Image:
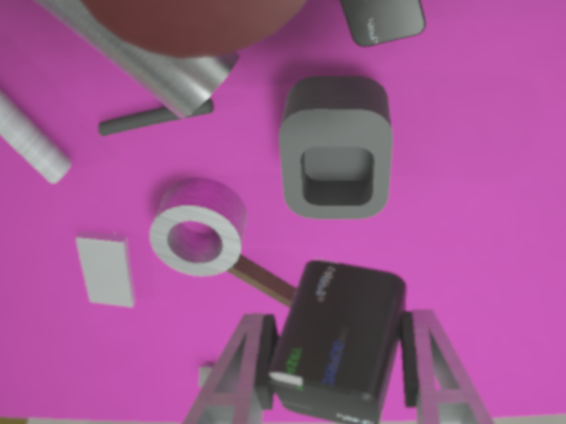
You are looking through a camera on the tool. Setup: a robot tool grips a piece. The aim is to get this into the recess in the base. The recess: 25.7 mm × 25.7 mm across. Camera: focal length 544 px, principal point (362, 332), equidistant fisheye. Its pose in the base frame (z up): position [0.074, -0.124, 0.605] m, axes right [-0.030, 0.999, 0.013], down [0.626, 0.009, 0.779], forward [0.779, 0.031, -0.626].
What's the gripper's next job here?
Tilt the piece's back end 14° right and 13° to the near side, pivoting on its leading end. Roll it 3° clockwise, as seen from its back end. Shift the piece 6.1 mm left and 21.7 mm to the far side. Then push it straight in.
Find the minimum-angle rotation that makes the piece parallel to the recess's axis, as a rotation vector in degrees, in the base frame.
[-14, -13, 0]
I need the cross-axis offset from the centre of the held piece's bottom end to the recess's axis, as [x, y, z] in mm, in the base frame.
[21.7, -6.2, 0.0]
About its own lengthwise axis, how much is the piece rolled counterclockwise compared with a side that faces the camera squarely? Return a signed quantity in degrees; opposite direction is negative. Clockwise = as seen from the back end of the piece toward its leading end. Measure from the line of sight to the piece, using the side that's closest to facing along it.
11
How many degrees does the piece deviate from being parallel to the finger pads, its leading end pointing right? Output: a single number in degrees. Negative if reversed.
15
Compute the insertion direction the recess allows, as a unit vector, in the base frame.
[0.00, 0.00, -1.00]
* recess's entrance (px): (337, 177)
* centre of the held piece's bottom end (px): (357, 290)
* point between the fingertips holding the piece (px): (338, 324)
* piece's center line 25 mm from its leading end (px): (328, 391)
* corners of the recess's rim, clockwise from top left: (299, 146), (375, 147), (372, 206), (302, 205)
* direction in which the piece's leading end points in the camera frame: [0.24, -0.87, 0.43]
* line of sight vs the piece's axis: 61°
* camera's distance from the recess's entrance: 19.5 cm
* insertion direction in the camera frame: [-0.01, -0.78, 0.63]
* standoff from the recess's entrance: 75.7 mm
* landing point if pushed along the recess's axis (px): (356, 124)
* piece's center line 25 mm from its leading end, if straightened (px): (358, 383)
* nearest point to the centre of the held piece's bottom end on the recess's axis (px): (331, 348)
